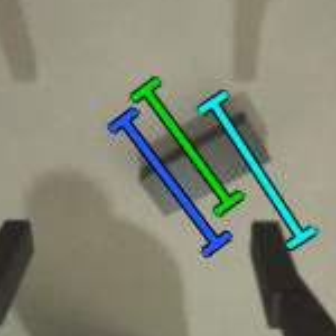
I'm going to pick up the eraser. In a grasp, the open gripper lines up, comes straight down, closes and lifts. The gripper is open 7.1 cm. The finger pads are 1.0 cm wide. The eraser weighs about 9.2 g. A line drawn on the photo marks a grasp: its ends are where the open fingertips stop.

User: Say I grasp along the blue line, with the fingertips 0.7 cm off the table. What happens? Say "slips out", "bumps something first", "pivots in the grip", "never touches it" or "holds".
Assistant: holds
